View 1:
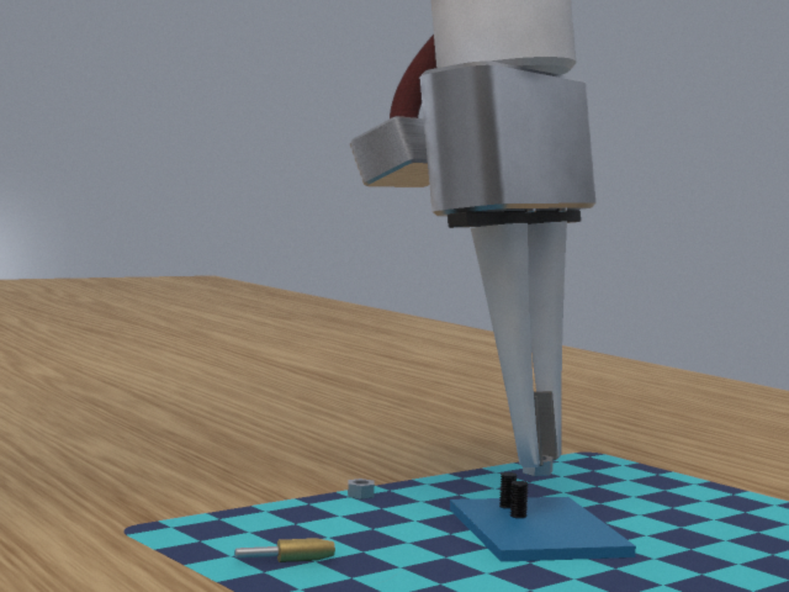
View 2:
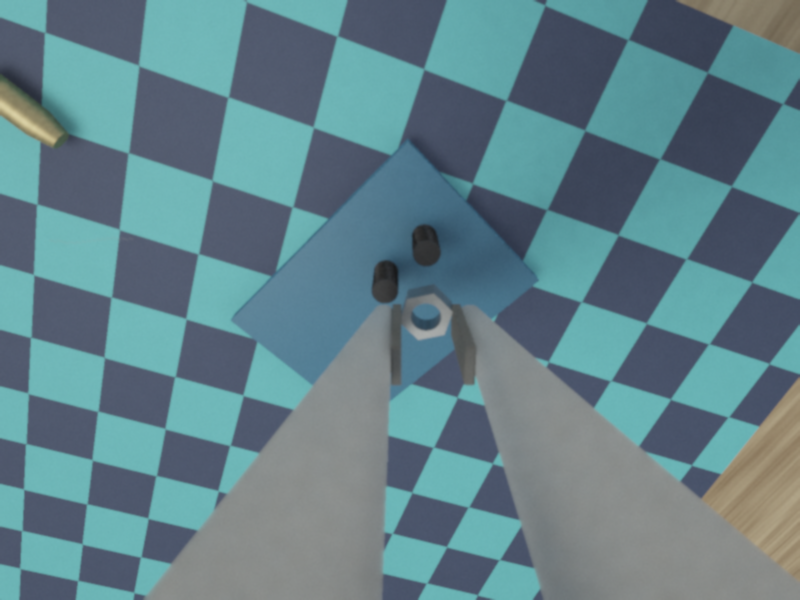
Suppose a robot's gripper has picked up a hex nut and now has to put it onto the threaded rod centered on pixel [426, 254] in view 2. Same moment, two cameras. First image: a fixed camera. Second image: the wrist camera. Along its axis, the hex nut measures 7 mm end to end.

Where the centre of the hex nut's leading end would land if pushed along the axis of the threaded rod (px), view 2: (425, 301)
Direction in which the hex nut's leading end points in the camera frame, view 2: [0.06, -0.42, 0.90]
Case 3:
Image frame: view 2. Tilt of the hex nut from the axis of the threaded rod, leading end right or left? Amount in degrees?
Right, 3.4 deg
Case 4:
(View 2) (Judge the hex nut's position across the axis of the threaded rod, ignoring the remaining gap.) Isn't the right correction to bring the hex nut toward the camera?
Yes
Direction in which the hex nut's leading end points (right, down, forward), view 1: [0.00, 0.99, 0.15]
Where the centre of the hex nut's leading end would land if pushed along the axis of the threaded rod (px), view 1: (537, 478)
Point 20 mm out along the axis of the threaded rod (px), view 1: (510, 431)
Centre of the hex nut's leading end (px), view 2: (426, 306)
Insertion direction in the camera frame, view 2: [0.00, -0.43, 0.90]
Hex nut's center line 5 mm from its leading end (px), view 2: (426, 314)
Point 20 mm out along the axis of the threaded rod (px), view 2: (430, 282)
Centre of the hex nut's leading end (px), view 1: (537, 472)
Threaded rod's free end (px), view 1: (508, 473)
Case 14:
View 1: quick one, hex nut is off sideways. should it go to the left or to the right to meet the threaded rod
to the left
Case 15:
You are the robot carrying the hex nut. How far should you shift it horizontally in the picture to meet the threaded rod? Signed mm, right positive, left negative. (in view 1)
-13.3 mm
